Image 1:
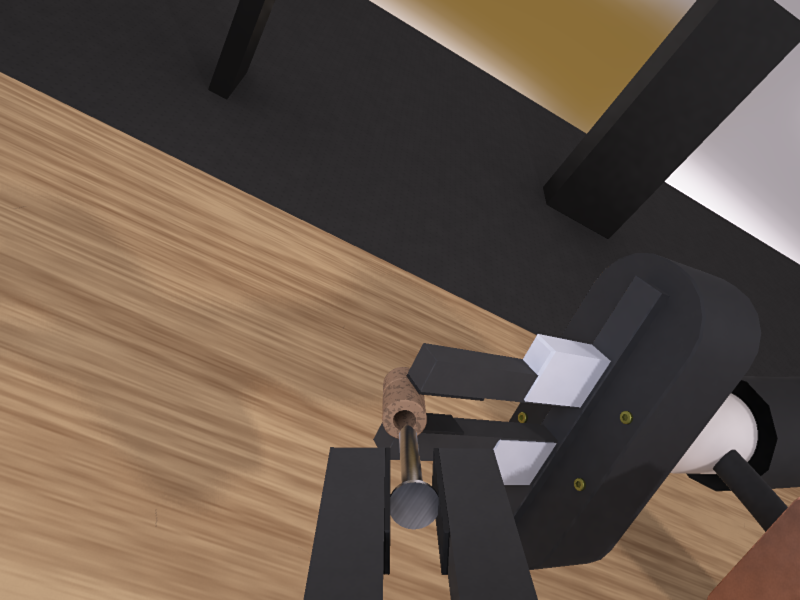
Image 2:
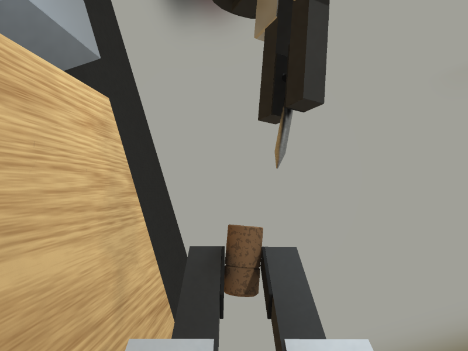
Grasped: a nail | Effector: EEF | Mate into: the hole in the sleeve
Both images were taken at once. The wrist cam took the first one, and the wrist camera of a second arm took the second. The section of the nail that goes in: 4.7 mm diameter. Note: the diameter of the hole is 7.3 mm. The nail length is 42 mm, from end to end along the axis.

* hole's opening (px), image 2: (245, 225)
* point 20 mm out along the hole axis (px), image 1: (406, 455)
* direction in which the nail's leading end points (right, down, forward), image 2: [-0.20, 0.96, -0.18]
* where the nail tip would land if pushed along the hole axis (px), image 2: (272, 228)
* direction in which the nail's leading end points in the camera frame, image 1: [-0.02, -0.19, 0.98]
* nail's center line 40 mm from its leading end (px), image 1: (413, 500)
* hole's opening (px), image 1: (404, 420)
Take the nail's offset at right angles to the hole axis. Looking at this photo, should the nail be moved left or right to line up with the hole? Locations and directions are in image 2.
It should be moved left.
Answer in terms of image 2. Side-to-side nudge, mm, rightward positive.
-11.0 mm
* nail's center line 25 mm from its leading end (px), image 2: (287, 113)
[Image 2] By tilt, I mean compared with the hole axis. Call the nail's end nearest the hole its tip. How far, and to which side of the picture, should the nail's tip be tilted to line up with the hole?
6° to the right
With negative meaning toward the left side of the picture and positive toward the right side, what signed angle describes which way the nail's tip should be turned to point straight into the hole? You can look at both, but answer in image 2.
+6°
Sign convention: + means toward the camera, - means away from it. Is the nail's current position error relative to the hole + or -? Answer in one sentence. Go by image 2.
The error is -.
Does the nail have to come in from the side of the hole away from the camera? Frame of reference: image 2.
Yes
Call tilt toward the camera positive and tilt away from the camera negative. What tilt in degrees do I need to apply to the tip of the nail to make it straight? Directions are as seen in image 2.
-3°
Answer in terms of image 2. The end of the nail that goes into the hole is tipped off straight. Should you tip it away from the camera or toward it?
away
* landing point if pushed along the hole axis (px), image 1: (404, 384)
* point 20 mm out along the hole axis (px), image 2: (249, 176)
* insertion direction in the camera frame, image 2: [-0.09, 0.99, -0.14]
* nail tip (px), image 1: (406, 424)
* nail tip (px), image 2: (277, 168)
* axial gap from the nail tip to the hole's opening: 25.1 mm
